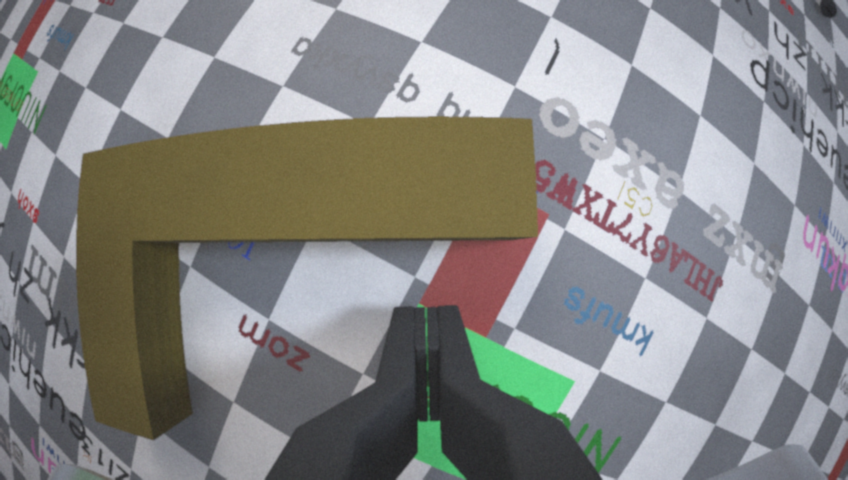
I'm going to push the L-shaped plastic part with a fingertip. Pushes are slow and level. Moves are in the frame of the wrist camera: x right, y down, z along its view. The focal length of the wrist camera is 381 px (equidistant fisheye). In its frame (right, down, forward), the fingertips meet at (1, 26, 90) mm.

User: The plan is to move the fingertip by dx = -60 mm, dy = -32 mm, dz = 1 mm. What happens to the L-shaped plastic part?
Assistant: It slides, and turns counterclockwise by about 15° (seen from above).
